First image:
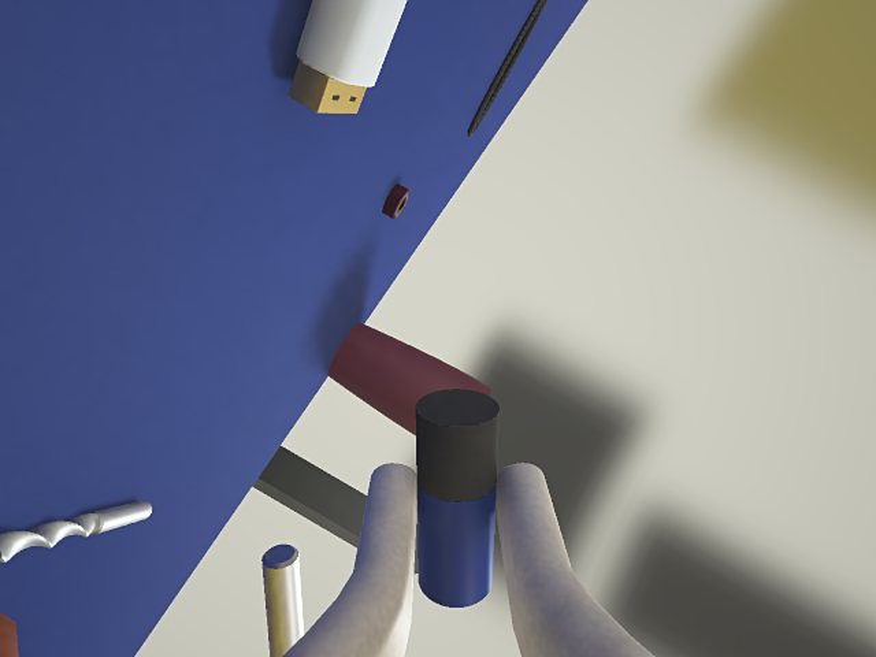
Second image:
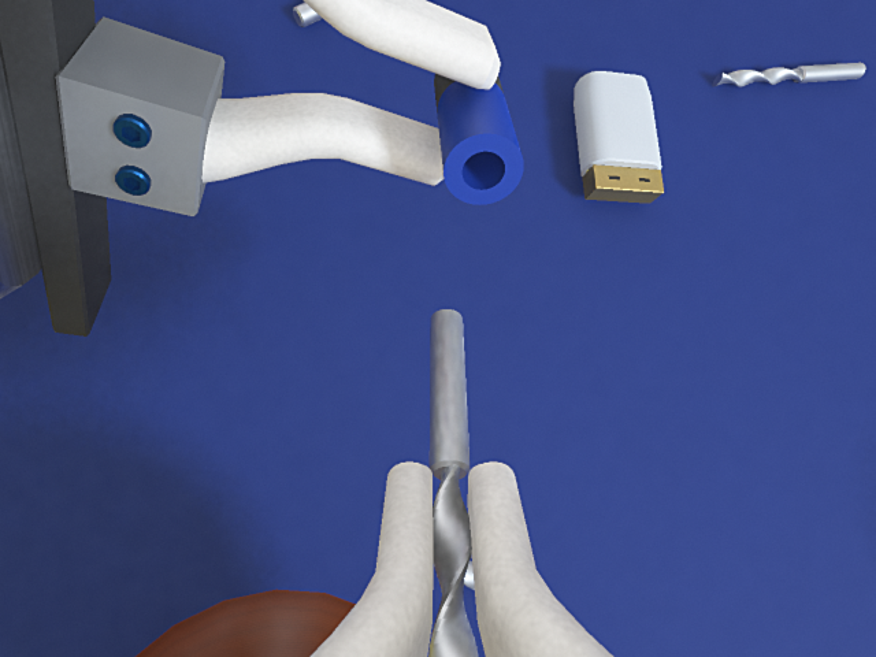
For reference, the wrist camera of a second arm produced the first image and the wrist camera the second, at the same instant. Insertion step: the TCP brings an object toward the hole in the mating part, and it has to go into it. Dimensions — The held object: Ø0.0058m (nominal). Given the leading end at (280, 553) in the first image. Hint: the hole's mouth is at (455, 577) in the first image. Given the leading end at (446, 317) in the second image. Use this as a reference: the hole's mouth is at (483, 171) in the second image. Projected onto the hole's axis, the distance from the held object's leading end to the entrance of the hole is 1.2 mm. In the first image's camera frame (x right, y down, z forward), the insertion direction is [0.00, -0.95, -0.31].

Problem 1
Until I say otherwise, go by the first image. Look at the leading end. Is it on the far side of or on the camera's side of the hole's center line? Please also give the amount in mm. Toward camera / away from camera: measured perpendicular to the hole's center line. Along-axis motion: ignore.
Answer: far side, 11 mm
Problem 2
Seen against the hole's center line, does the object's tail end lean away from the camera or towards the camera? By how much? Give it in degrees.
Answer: towards, 2.2°
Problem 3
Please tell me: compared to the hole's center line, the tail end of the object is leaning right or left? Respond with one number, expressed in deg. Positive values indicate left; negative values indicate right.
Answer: +1.5
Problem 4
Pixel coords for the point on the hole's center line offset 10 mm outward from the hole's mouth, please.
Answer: (454, 628)
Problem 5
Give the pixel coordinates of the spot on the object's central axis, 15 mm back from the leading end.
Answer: (285, 628)
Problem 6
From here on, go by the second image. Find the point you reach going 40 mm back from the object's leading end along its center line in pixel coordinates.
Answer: (451, 548)
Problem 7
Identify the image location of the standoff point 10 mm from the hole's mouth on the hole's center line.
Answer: (492, 214)
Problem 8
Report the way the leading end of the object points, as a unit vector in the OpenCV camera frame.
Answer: [-0.01, -0.75, 0.66]
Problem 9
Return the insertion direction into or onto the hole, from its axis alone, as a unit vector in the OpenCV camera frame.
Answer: [-0.05, -0.75, 0.66]
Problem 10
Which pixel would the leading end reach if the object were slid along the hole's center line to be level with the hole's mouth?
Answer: (446, 312)
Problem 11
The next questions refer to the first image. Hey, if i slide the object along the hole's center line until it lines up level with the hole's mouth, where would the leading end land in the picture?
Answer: (279, 547)
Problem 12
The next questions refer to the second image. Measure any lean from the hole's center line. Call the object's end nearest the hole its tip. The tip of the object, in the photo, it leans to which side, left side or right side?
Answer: right
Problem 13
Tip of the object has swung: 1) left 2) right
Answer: 2
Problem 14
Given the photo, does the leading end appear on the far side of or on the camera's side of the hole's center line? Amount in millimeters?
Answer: far side, 28 mm
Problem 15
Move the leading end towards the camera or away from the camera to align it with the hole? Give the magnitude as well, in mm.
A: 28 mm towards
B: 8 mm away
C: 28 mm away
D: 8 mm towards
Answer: A
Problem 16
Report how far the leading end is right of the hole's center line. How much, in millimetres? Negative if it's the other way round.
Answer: -9
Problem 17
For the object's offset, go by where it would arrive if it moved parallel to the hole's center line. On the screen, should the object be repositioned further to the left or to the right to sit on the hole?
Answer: It should be repositioned further to the right.
